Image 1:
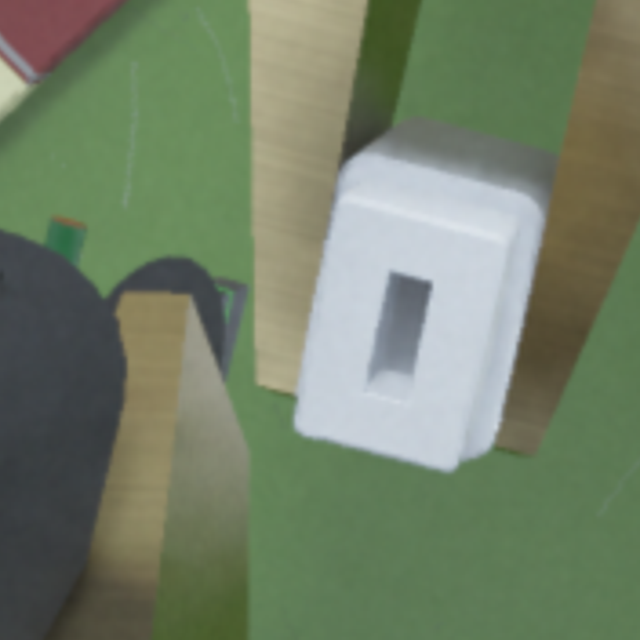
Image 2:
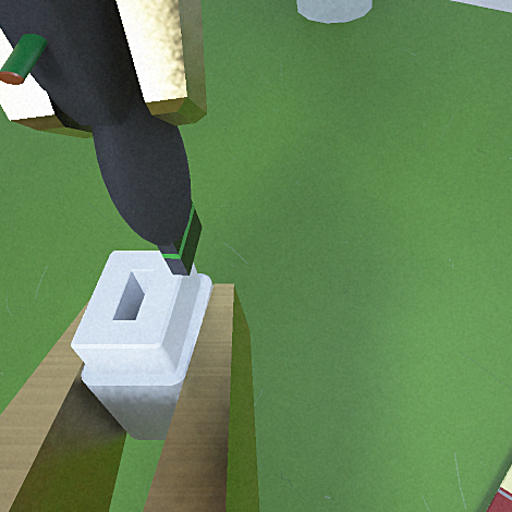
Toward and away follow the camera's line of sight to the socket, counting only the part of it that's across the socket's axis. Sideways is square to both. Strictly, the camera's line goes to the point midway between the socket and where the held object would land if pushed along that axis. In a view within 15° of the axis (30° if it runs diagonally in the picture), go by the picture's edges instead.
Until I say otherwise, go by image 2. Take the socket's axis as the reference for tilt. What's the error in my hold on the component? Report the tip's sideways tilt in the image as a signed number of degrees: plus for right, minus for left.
3°
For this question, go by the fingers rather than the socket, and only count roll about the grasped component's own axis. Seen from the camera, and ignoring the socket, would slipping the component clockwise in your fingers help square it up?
No
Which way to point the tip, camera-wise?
Toward the camera.
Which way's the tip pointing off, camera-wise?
Away from the camera.
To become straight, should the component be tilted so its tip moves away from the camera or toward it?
It should be tilted so its tip moves toward the camera.
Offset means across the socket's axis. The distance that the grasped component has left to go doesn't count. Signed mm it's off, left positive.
-8 mm
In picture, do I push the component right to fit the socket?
No
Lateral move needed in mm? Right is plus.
-8 mm
